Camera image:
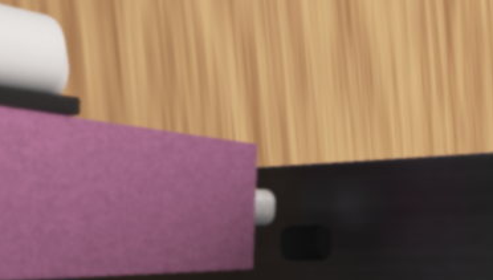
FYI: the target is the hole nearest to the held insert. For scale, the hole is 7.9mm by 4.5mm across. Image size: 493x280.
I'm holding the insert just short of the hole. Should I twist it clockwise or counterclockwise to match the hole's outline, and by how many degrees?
Counterclockwise, 3 degrees.

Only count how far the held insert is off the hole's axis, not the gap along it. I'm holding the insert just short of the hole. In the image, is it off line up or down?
up

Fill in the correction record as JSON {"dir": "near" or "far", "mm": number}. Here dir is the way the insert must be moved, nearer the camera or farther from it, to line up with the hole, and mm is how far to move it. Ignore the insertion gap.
{"dir": "near", "mm": 3}

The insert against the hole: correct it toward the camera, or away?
toward the camera

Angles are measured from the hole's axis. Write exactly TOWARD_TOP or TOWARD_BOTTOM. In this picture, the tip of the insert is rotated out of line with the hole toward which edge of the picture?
TOWARD_BOTTOM

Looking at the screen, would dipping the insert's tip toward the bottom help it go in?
No

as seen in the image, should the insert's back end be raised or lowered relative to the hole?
it should be lowered.

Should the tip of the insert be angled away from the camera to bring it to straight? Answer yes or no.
yes

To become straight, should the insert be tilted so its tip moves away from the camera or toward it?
It should be tilted so its tip moves away from the camera.

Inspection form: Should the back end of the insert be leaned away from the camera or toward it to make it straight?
The back end should be leaned 3° toward the camera.
